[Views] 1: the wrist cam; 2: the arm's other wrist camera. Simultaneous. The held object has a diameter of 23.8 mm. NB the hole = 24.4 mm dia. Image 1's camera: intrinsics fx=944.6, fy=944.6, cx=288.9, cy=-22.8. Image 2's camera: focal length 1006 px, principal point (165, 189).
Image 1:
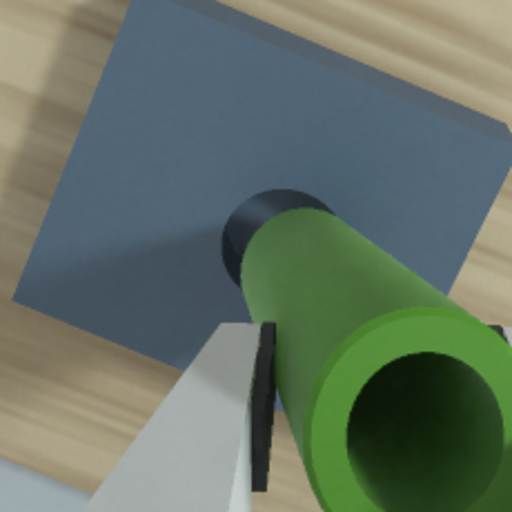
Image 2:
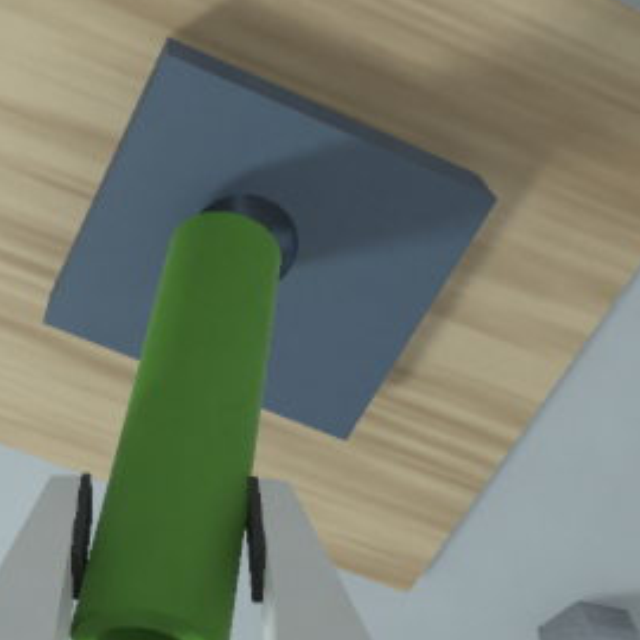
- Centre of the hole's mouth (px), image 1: (283, 248)
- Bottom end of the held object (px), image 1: (304, 273)
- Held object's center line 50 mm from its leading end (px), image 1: (354, 340)
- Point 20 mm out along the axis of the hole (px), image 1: (277, 301)
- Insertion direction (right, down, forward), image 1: [0.04, -0.18, 0.98]
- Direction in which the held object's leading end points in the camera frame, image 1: [-0.12, 0.13, 0.98]
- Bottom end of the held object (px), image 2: (225, 253)
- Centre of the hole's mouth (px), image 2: (242, 245)
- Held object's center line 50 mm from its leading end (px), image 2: (186, 448)
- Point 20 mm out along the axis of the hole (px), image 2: (248, 288)
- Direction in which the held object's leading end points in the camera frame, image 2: [0.18, -0.63, 0.75]
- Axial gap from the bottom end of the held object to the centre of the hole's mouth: 7 mm
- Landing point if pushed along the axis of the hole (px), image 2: (223, 239)
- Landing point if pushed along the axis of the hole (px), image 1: (305, 254)
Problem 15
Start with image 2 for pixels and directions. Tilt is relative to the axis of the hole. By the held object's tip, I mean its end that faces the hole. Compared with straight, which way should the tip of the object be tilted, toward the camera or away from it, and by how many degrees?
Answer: Away from the camera, 16°
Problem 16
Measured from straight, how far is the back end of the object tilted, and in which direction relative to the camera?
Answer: 16°, away from the camera
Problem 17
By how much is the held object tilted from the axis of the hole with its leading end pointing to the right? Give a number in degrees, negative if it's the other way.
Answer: 12
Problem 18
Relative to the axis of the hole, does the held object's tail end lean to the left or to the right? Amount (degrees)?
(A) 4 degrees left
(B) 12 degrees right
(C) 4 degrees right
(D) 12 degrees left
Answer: D
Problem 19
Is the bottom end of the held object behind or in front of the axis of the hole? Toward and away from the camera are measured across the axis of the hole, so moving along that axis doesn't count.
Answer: In front
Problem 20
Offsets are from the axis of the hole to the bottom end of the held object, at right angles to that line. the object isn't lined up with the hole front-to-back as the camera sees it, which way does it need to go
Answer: back, away from the camera
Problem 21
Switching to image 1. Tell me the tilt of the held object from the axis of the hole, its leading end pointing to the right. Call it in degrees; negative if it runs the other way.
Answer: -8
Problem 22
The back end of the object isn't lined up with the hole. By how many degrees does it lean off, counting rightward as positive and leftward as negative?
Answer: +8°
